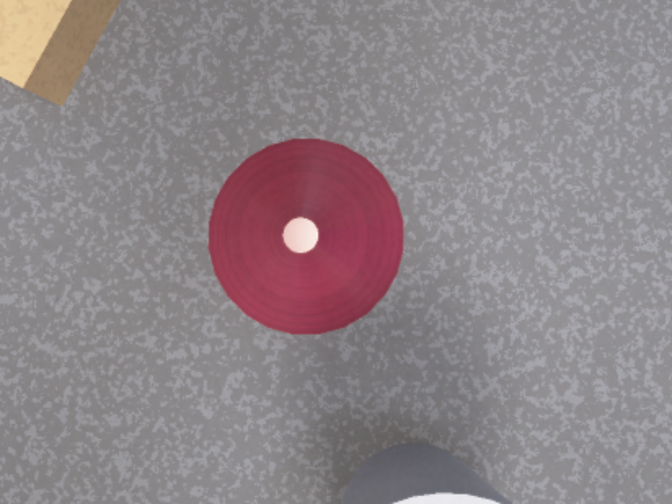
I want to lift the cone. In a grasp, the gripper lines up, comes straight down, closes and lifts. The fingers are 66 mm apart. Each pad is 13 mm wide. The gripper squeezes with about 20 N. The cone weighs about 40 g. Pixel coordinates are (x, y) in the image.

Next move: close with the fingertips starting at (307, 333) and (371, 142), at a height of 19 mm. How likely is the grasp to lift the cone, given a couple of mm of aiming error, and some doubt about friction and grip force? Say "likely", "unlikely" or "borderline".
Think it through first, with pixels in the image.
Way in: clear.
The fingers overlap it by 10 mm from their tips.
They meet a corner or a slope.
That's too steep for friction to hold.
Answer: unlikely
